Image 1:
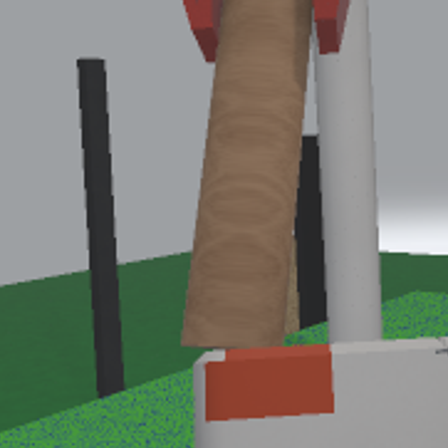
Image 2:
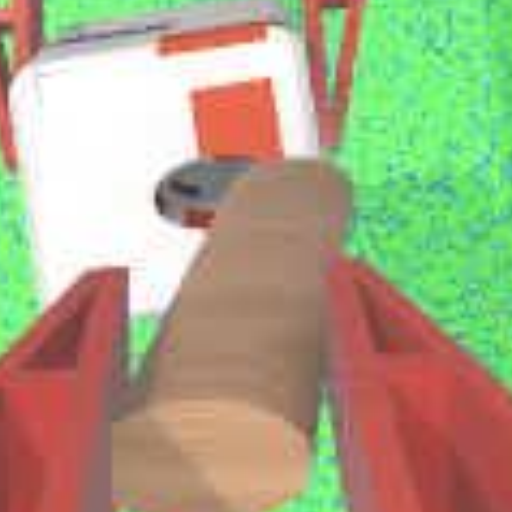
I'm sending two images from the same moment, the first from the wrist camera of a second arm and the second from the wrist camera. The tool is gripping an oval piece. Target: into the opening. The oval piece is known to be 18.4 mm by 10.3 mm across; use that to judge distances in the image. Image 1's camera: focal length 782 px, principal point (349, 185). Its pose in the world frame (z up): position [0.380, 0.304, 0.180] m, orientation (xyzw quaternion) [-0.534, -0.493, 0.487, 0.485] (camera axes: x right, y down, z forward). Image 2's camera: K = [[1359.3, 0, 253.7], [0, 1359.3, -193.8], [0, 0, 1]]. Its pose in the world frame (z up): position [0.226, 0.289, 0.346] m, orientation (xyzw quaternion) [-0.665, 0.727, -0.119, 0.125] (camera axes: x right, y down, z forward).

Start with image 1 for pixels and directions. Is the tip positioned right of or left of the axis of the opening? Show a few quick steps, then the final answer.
Tip at (231, 349), opening at (291, 353)
Gap along the axis ≈ 1.4 mm
Pushed straight in, it lands at (232, 357)
Its miss has a component of 59.6 px left
Scale that way ≈ 5.62 px/mm
Offset = 59.6 / 5.62 = 10.6 mm
=> Left
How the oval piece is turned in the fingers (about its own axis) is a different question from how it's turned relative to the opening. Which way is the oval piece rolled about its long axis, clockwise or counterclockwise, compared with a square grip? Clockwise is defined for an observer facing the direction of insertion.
Counterclockwise
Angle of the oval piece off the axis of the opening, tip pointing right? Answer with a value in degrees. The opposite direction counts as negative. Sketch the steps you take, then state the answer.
Tip at (231, 349)
50 mm back along its center line: (259, 90)
If it were straight, that would be at (225, 90)
The difference has a component of 34.0 px right
At about 5.14 px/mm, that's 34.0 / 5.14 = 6.6 mm
Its back end leans asin(6.6 / 50) = 8° that way, so its tip points left
=> -8
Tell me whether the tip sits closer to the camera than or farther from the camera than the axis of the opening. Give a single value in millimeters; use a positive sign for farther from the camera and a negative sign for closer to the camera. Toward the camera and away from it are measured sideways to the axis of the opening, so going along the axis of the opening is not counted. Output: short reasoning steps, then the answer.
Image 1: tip at (231, 349), opening at (291, 353)
Image 2: tip at (291, 192), opening at (217, 191)
Let g be the gap along the axis, d the offset away from image 1's camera, and s the offset to the right in image 1
s ≈ -10.6 mm
In image 1 it looks 1.3 mm out along the axis: 1.0 g - 0.05 d = 1.3
In image 2 it looks -0.3 mm out along the axis: 0.24 g + 0.95 d + 0.2 s = -0.3
Solving: g = 1.4 mm, d = 1.6 mm
=> 1.6
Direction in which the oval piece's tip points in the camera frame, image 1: [-0.07, 0.96, -0.26]
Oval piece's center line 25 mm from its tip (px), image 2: (274, 244)
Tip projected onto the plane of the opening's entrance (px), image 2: (291, 190)
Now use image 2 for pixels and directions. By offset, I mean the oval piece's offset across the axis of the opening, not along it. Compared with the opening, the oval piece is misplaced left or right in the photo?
Right
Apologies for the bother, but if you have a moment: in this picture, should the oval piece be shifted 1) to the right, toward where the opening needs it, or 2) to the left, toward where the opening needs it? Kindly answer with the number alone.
2
